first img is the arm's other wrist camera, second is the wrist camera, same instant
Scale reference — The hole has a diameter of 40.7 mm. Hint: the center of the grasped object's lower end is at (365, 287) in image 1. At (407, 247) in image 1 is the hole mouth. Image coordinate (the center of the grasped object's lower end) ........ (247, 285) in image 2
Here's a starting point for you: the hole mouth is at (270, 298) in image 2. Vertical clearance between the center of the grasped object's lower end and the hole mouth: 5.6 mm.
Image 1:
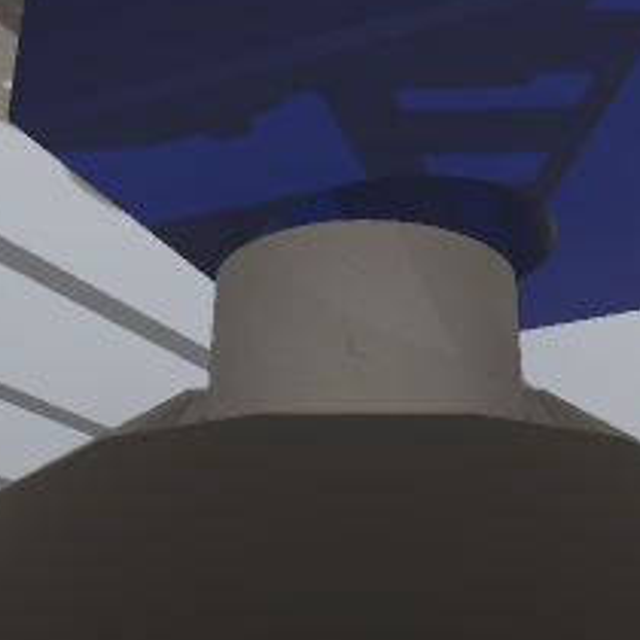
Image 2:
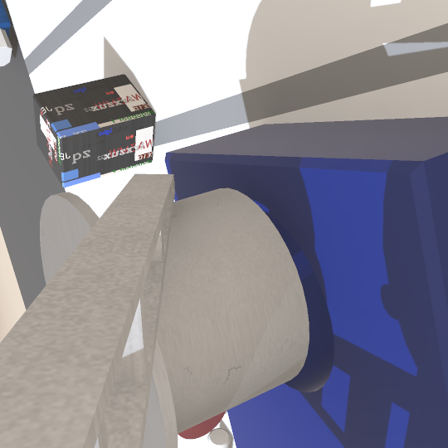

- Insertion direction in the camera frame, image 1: [-0.04, -0.84, 0.54]
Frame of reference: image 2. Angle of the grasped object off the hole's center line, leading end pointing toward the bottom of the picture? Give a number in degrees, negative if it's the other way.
+1.6
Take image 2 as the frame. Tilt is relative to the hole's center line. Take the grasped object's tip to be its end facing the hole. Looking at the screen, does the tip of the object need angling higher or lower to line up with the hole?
Higher
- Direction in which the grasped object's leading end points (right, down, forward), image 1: [0.00, -0.84, 0.54]
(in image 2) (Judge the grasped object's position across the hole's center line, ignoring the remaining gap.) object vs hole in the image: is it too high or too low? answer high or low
high
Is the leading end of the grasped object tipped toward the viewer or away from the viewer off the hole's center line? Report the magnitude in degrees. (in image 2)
Away, 1.4 deg
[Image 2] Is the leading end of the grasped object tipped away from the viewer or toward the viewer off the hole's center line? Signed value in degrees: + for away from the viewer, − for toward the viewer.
+1.4
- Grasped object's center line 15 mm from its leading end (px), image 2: (180, 310)
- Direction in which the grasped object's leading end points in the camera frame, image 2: [0.83, -0.26, 0.49]
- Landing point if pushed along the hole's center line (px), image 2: (270, 275)
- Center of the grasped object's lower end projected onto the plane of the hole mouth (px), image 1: (364, 249)
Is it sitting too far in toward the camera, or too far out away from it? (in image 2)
Too far in toward the camera
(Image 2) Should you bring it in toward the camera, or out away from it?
Out away from it
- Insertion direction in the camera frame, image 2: [0.83, -0.30, 0.47]
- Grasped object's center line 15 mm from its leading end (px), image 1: (365, 397)
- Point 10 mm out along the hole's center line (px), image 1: (411, 316)
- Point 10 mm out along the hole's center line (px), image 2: (229, 316)
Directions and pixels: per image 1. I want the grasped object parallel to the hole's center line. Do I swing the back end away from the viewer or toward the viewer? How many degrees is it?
0.0 deg
